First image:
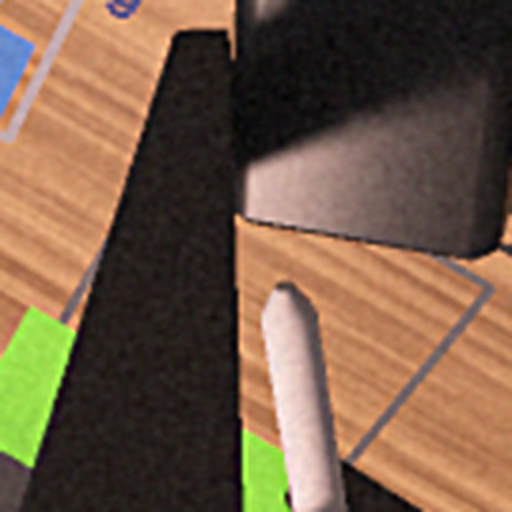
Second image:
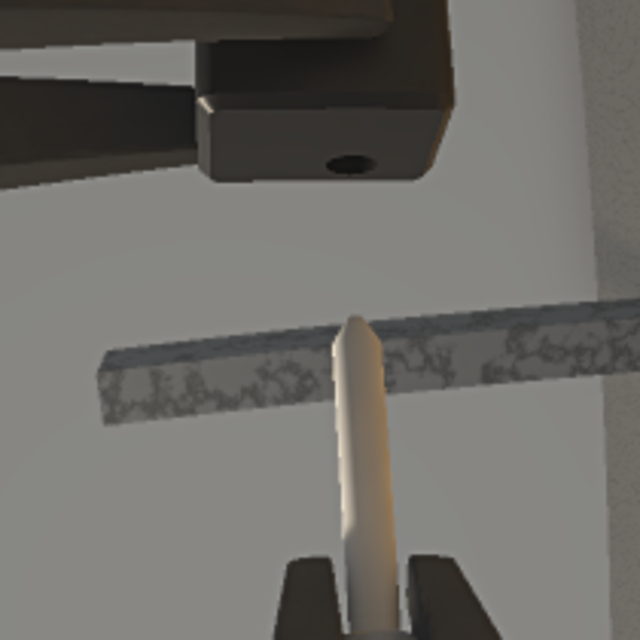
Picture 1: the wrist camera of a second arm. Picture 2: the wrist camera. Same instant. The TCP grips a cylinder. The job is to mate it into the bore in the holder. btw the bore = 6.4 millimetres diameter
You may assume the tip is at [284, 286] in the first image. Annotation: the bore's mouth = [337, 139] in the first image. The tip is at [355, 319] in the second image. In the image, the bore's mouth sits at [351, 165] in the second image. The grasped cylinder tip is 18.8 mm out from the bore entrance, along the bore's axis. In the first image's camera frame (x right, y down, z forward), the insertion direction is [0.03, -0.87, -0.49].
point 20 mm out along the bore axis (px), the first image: [324, 302]
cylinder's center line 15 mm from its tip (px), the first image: [302, 398]
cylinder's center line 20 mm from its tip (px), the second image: [365, 470]
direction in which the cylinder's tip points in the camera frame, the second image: [-0.03, -0.97, 0.25]
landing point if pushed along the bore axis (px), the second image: [348, 177]
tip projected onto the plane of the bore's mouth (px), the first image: [294, 133]
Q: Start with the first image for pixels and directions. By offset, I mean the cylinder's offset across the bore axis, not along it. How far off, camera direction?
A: 0.8 mm too far from the camera.
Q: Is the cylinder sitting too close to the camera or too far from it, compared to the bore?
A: Too far
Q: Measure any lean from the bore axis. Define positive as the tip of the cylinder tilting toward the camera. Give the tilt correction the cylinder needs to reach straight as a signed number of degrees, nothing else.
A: 2
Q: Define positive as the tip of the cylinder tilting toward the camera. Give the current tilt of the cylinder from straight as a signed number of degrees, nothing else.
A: -2
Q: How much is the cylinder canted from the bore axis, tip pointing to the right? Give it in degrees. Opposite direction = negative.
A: -11
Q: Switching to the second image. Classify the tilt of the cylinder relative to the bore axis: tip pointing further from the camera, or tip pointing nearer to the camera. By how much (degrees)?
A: further, 11°
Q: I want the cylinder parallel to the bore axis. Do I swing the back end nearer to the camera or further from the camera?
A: further
